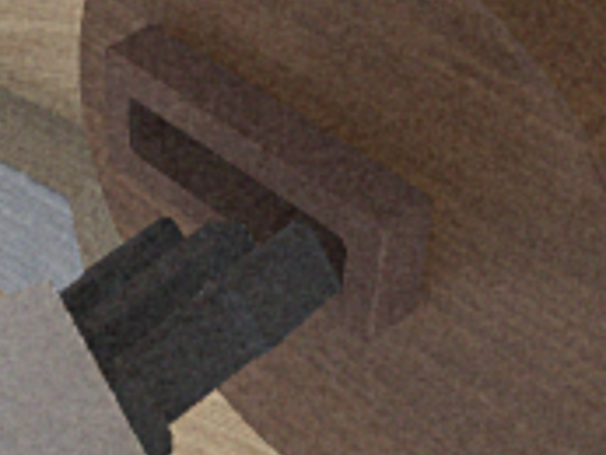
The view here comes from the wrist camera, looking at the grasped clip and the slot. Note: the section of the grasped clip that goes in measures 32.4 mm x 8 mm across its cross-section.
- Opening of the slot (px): [229, 192]
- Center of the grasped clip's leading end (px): [244, 250]
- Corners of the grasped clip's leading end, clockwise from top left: [158, 216], [308, 222], [344, 290], [190, 273]
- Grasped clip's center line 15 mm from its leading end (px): [140, 330]
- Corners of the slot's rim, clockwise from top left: [127, 93], [347, 241], [341, 299], [129, 150]
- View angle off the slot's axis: 58°
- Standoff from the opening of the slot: 0.0029 m
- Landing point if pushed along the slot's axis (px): [263, 237]

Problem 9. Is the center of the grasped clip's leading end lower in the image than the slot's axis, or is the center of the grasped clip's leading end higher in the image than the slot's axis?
Lower

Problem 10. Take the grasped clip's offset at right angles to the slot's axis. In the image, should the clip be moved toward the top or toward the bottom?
Top

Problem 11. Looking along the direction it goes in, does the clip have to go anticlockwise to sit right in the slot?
No

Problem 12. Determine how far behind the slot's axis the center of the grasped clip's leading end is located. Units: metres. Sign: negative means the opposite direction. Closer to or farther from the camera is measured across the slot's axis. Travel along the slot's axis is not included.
-0.0006

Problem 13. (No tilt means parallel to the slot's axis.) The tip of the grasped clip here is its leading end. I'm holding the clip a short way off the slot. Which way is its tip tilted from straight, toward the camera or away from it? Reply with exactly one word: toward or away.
toward

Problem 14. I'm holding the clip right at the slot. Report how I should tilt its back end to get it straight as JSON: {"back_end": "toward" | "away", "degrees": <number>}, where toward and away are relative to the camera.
{"back_end": "toward", "degrees": 5}

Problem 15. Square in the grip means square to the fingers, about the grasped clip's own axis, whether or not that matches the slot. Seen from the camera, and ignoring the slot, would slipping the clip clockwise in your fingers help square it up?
Yes

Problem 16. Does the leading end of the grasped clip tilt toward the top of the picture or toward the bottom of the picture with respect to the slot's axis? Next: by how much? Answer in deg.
Up, 4°

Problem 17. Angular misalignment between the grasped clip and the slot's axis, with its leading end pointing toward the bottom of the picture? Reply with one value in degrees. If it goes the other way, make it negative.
-4
